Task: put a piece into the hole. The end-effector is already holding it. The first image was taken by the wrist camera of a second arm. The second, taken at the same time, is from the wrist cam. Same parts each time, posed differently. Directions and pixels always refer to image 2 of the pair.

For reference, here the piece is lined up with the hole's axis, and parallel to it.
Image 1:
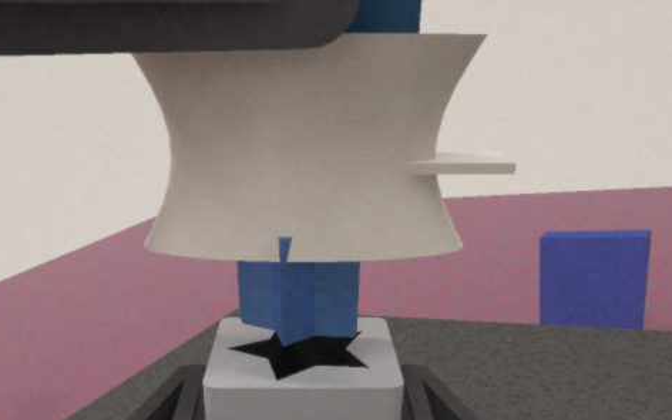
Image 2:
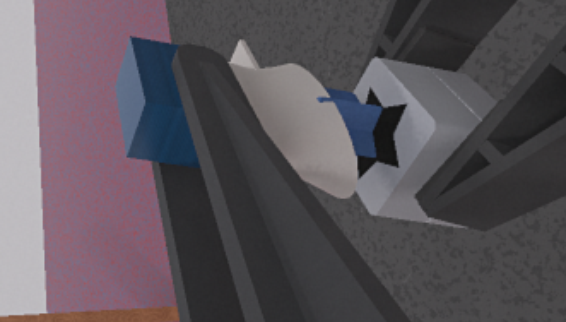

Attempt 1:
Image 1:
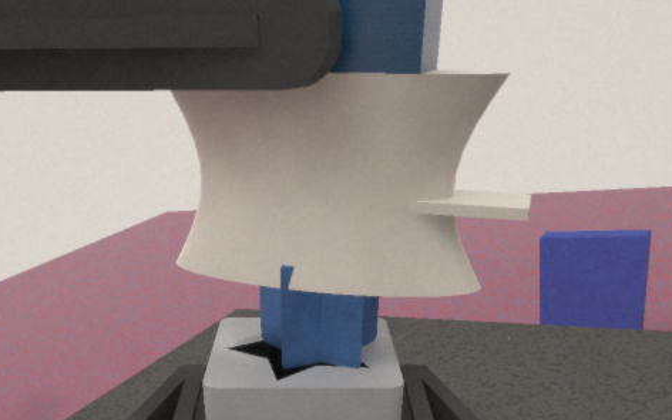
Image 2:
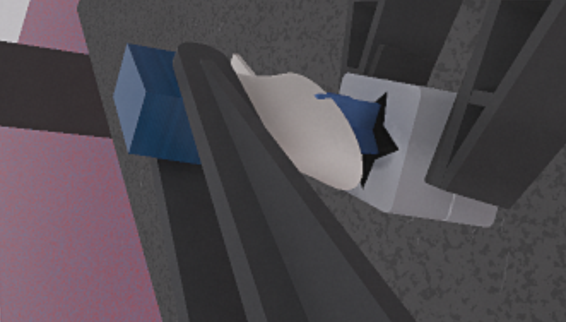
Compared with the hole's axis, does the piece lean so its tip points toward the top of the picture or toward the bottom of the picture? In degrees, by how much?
0°
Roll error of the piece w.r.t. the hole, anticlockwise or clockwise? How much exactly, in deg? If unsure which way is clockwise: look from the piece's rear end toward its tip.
clockwise, 17°
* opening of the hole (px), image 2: (365, 137)
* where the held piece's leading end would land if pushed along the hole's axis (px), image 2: (359, 132)

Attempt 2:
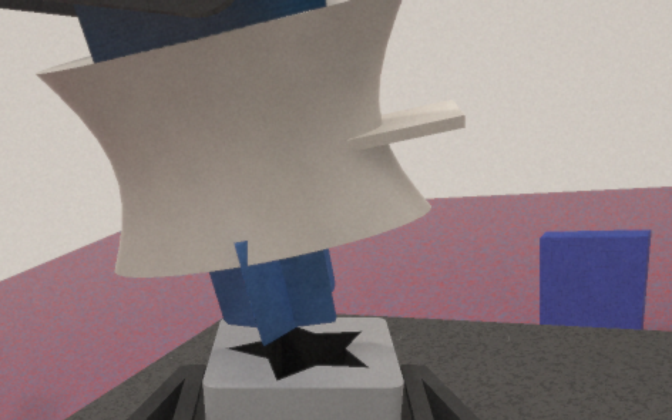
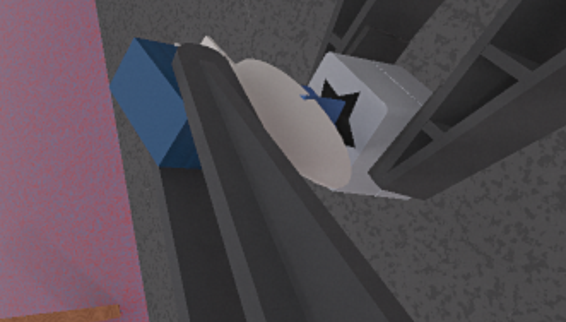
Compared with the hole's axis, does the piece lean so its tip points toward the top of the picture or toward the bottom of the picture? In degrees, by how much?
up, 1°
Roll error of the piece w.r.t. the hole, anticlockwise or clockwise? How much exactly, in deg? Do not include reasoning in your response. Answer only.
clockwise, 2°
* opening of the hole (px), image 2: (330, 119)
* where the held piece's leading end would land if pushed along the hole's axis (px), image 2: (335, 125)
